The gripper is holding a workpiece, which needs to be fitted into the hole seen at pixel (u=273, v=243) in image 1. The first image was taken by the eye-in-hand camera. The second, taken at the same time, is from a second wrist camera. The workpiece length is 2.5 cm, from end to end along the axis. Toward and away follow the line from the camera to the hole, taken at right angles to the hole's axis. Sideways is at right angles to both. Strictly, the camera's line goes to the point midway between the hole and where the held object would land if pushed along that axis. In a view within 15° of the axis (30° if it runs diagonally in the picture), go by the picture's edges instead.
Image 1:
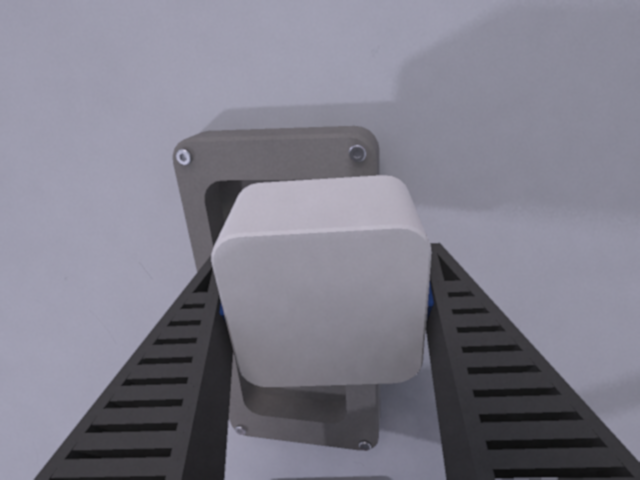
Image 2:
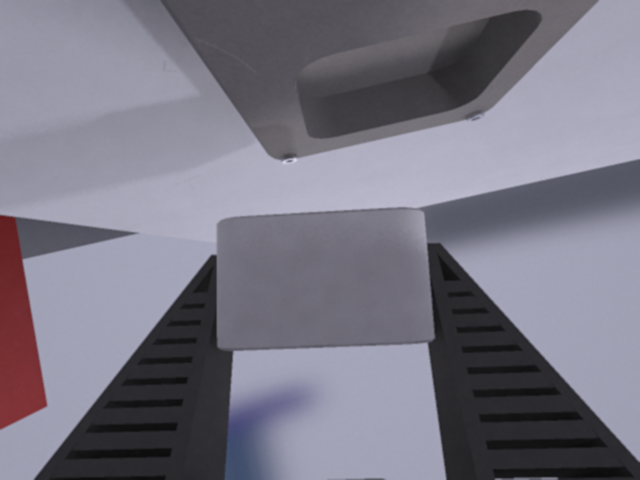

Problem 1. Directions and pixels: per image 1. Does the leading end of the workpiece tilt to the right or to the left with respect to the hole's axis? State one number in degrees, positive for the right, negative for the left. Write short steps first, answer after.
Leading end at (326, 253)
20 mm back along its center line: (325, 303)
If it were straight, that would be at (309, 295)
The difference has a component of 17.4 px to the right
At about 4.62 px/mm, that's 17.4 / 4.62 = 3.8 mm
Its back end leans asin(3.8 / 20) = 11° that way, so its leading end points to the left
Final answer: -11

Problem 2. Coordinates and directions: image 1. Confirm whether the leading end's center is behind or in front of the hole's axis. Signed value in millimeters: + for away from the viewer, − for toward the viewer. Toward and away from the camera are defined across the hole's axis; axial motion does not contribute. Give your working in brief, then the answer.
Image 1: leading end at (326, 253), hole at (273, 243)
Image 2: leading end at (323, 230), hole at (402, 90)
Let g be the gap along the axis, d the offset away from image 1's camera, and s the offset to the right in image 1
s ≈ 15.0 mm
In image 1 it looks -5.5 mm out along the axis: 0.52 g + 0.85 d - 0.09 s = -5.5
In image 2 it looks 24.8 mm out along the axis: 0.94 g - 0.25 d - 0.24 s = 24.8
Solving: g = 24.9 mm, d = -20.1 mm
Final answer: -20.1

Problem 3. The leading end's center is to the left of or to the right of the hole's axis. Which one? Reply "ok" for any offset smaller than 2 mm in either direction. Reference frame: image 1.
Right

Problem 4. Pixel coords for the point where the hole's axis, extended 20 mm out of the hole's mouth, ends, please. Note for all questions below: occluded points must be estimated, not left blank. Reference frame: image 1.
(253, 273)

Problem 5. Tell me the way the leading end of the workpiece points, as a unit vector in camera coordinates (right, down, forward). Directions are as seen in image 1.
[0.02, -0.51, 0.86]

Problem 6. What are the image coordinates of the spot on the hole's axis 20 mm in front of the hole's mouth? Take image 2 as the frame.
(423, 180)

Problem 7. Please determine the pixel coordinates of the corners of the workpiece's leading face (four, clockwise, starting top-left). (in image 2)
(211, 217), (426, 205), (398, 238), (257, 245)

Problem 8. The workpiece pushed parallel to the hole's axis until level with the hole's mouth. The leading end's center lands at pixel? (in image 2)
(301, 129)

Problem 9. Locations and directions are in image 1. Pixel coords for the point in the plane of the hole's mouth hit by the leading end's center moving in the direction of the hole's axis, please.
(340, 217)

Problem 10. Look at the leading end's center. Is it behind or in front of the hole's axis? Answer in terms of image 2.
Behind

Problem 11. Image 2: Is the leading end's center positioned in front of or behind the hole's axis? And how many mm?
Behind, 7.3 mm

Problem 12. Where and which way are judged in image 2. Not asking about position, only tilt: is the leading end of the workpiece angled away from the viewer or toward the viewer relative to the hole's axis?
Away
